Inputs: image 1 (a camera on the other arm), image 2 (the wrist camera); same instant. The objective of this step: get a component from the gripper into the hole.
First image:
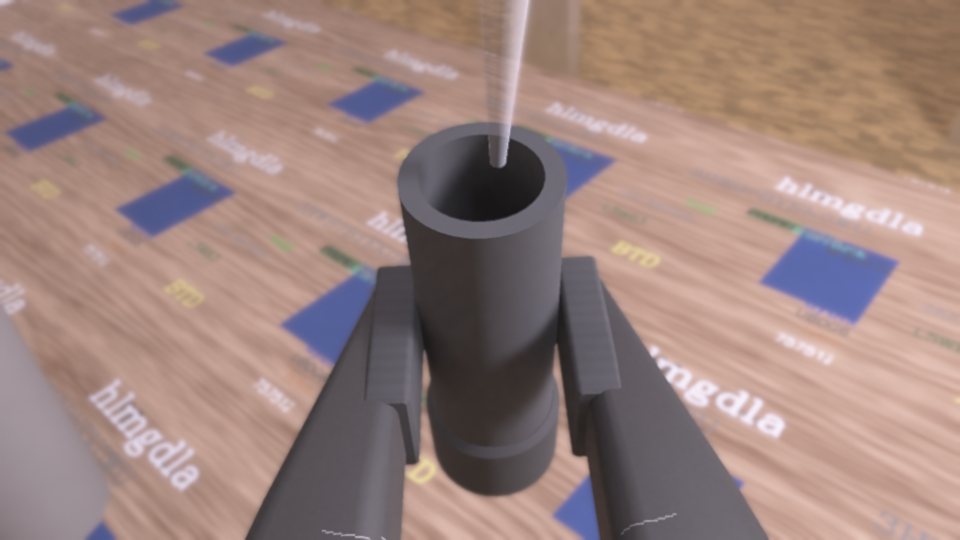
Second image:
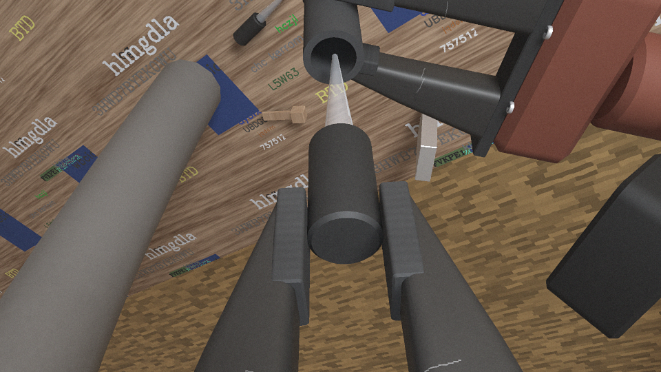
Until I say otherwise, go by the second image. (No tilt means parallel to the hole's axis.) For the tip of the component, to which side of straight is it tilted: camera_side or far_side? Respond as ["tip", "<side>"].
["tip", "far_side"]
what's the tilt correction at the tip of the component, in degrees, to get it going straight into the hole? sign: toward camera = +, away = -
+3°
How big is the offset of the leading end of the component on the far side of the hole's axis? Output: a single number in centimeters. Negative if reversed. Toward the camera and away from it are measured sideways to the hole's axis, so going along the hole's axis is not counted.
-0.21
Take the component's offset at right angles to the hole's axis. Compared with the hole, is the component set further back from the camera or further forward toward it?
Further forward
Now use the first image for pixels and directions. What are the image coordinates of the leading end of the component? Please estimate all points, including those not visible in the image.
(497, 162)
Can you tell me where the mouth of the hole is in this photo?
(481, 175)
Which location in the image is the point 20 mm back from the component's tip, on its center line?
(503, 19)
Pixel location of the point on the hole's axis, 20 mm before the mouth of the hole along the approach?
(474, 39)
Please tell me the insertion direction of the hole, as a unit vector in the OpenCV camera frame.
[0.04, 0.64, 0.76]
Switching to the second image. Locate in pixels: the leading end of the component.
(334, 56)
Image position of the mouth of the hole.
(333, 58)
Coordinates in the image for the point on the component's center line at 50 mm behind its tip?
(339, 140)
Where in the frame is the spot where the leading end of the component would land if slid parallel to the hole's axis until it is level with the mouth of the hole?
(334, 53)
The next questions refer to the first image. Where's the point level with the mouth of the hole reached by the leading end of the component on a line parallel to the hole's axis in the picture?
(498, 174)
